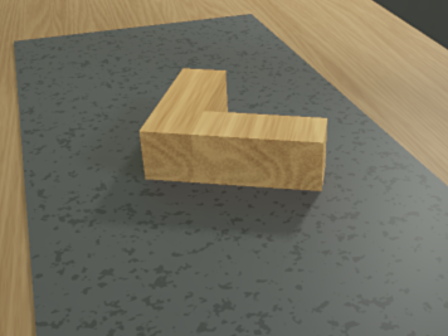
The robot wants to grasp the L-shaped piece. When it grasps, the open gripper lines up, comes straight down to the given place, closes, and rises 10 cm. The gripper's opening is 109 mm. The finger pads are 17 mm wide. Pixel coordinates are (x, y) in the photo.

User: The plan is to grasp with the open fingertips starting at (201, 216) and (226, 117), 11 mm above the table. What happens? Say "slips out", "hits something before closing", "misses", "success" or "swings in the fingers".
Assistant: hits something before closing
